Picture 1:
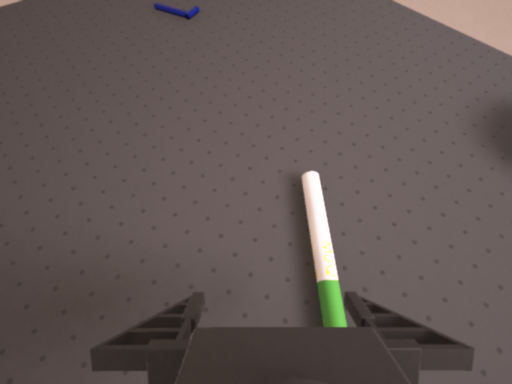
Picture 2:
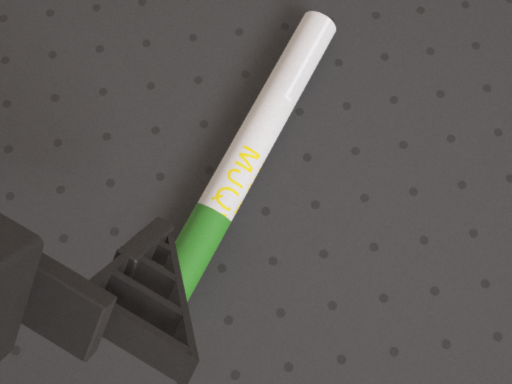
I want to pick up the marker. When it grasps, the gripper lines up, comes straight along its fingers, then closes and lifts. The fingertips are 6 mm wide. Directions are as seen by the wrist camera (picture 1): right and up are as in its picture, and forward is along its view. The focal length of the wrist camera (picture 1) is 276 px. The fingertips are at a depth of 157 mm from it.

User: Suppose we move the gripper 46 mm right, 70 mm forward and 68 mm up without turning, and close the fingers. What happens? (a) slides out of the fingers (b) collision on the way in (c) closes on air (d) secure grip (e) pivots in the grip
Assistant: c

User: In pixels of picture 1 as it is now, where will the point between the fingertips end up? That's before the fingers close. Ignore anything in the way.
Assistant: [324, 182]

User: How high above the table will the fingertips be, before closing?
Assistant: 39 mm
